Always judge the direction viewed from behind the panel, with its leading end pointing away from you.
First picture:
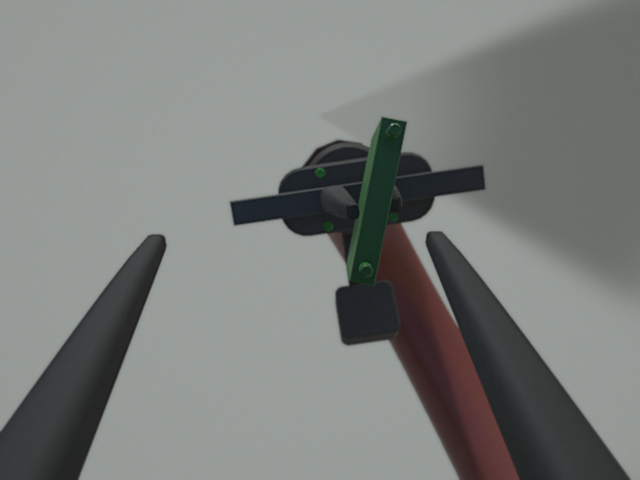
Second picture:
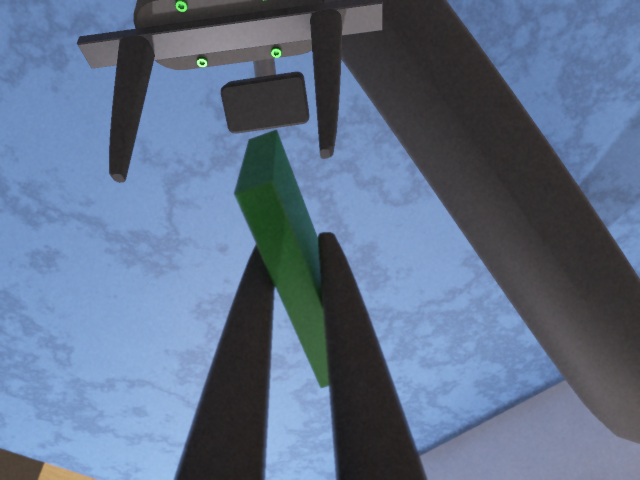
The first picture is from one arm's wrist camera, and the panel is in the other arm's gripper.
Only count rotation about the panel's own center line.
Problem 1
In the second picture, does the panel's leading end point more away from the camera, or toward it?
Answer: away
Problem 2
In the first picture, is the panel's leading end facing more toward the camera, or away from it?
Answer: toward
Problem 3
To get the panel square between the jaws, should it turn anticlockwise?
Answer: no
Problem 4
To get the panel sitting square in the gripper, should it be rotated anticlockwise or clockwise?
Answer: clockwise
